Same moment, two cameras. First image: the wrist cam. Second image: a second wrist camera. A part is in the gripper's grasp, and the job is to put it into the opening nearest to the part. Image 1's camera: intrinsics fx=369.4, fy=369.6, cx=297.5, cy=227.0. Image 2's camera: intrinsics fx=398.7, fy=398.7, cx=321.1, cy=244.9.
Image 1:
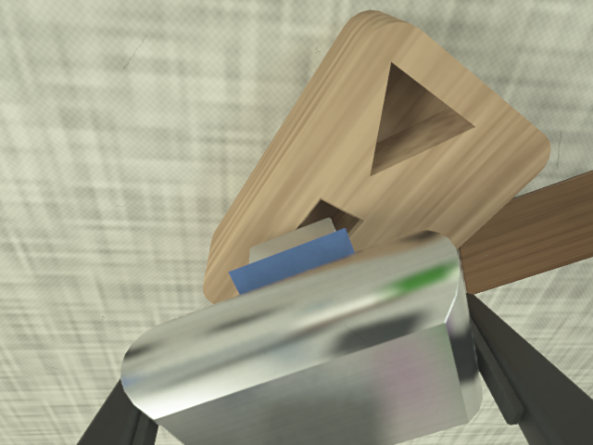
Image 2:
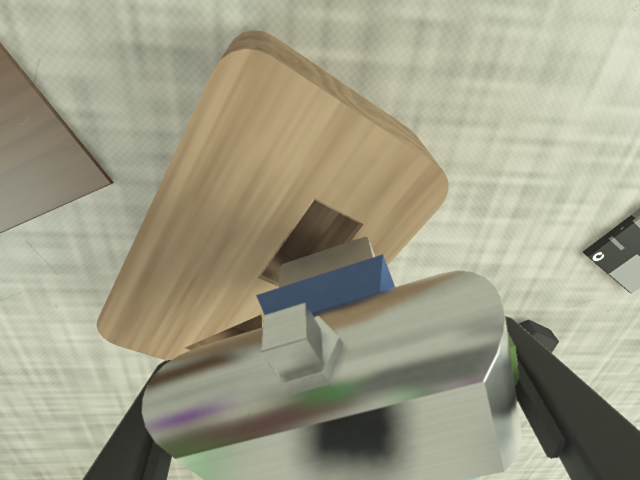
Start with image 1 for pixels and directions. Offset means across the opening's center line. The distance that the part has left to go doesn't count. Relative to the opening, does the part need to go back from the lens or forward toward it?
Back from the lens, 2.9 mm.
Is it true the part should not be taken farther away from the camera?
No
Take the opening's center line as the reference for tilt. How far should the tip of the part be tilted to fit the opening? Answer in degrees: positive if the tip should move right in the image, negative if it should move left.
+1.6°
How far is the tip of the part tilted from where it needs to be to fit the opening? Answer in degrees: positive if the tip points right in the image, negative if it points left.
-1.6°
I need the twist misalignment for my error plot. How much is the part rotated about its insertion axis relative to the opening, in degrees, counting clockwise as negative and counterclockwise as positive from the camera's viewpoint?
-35.8°
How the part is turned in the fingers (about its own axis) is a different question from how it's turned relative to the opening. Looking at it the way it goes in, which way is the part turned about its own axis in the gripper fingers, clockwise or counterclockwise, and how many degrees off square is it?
15.0° counterclockwise
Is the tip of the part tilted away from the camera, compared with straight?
Yes
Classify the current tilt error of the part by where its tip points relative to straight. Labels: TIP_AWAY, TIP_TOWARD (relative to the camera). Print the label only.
TIP_AWAY
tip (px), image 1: (296, 245)
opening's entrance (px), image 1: (313, 245)
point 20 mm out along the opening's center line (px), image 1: (322, 295)
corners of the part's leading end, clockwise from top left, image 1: (252, 246), (328, 217), (339, 243), (266, 270)
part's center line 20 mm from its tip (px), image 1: (304, 295)
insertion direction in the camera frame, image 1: [-0.07, -0.58, 0.81]
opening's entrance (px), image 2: (308, 251)
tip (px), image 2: (329, 263)
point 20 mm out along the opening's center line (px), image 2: (313, 306)
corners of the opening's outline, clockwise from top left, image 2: (314, 201), (359, 225), (303, 294), (261, 276)
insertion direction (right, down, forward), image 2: [-0.08, -0.58, 0.81]
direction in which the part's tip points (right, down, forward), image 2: [-0.05, -0.61, 0.79]
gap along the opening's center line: 2.5 mm
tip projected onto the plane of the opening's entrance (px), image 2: (328, 257)
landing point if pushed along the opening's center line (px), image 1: (295, 239)
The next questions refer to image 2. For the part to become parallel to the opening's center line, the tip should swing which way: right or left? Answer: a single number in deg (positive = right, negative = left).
-1.6
